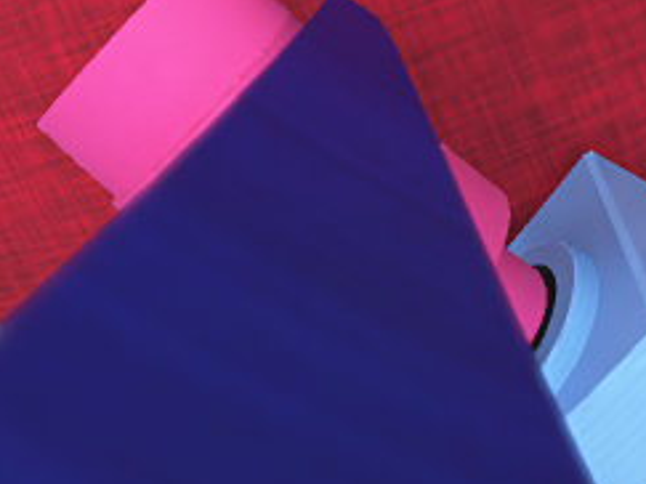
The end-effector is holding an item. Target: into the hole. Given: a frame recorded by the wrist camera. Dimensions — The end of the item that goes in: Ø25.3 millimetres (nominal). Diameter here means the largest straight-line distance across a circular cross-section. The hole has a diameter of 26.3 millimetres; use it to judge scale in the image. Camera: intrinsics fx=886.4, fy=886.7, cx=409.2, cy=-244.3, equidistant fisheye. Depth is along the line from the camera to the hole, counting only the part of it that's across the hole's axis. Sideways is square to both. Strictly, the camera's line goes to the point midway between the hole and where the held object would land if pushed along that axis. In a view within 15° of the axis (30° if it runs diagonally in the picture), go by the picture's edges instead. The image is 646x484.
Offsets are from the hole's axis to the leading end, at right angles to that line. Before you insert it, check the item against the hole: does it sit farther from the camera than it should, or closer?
Closer
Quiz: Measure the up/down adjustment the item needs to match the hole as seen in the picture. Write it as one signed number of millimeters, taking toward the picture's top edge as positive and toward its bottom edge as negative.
+1.5 mm
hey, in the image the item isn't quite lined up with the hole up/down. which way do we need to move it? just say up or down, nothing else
up
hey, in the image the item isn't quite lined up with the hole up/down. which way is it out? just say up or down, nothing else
down
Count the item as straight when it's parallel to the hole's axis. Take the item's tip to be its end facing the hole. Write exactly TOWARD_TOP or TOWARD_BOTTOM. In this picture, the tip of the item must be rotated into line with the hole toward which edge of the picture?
TOWARD_TOP
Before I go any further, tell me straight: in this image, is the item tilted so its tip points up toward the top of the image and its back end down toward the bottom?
No
